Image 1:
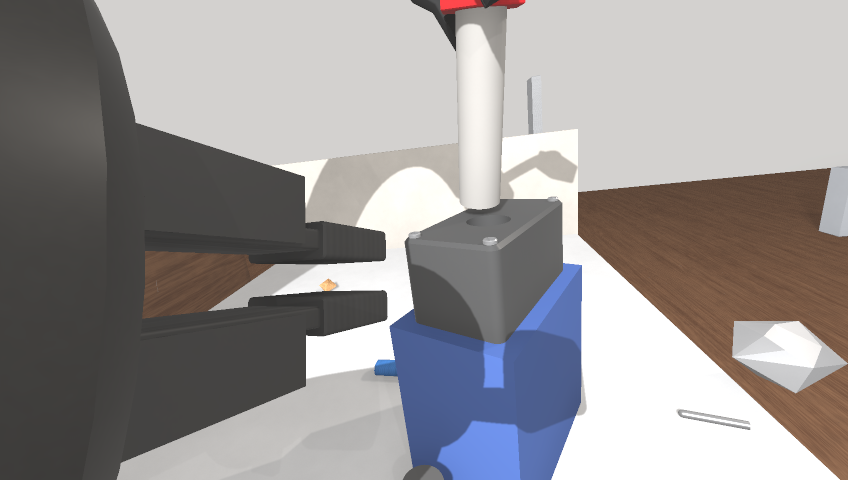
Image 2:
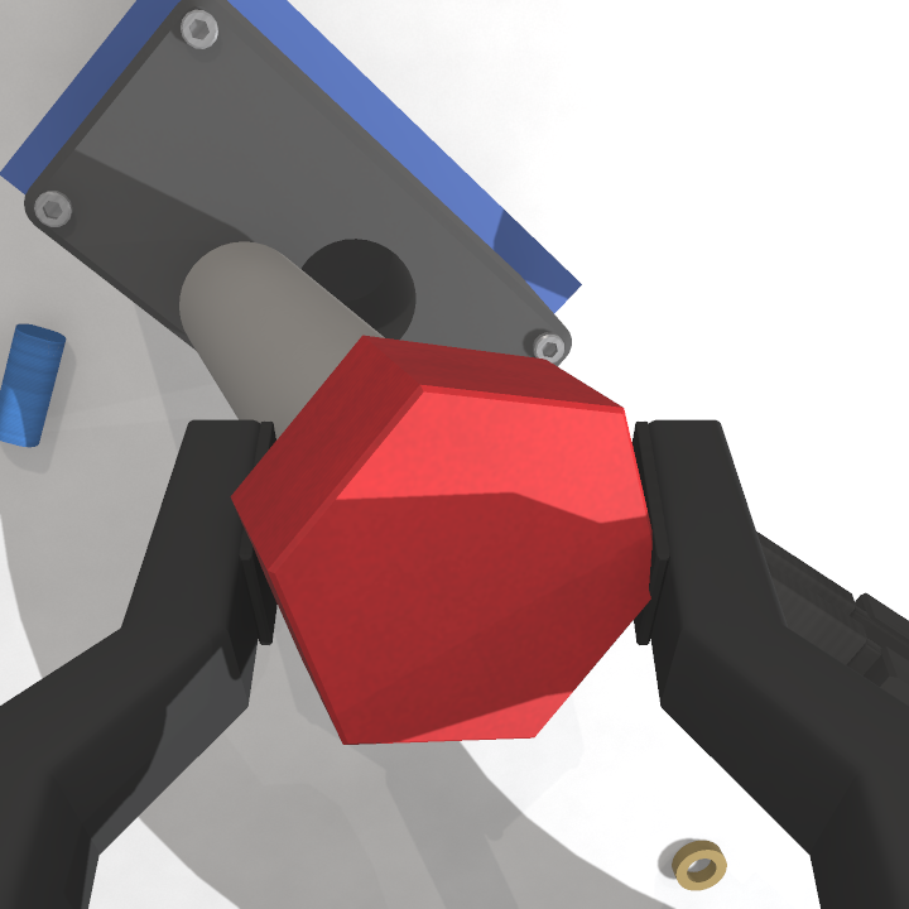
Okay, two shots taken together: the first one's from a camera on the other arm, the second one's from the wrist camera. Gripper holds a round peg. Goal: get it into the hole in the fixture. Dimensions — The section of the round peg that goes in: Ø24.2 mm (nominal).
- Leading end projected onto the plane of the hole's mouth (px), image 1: (480, 212)
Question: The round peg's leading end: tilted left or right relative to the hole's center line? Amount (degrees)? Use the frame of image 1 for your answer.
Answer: Left, 4 deg
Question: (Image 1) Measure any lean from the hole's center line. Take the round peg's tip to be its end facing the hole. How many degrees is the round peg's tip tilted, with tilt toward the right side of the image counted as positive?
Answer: -4°
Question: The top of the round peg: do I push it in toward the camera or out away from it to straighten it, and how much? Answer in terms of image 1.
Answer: Out away from the camera, 12 degrees
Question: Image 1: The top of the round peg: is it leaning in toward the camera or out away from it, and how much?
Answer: In toward the camera, 12 degrees
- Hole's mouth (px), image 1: (488, 220)
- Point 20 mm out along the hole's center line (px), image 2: (362, 329)
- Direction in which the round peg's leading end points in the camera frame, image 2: [-0.37, -0.35, 0.86]
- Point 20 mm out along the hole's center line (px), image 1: (485, 184)
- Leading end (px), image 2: (244, 305)
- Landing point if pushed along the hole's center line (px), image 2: (245, 296)
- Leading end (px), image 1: (479, 201)
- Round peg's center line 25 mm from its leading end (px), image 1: (479, 160)
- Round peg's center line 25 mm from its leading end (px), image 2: (274, 339)
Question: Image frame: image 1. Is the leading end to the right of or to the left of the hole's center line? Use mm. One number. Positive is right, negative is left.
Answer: -4.1
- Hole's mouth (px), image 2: (354, 300)
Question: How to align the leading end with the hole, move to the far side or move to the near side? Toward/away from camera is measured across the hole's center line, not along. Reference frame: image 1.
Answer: Near side
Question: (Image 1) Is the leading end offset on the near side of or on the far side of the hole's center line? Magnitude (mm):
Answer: Far side, 21.0 mm
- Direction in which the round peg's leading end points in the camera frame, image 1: [0.07, 0.87, 0.48]
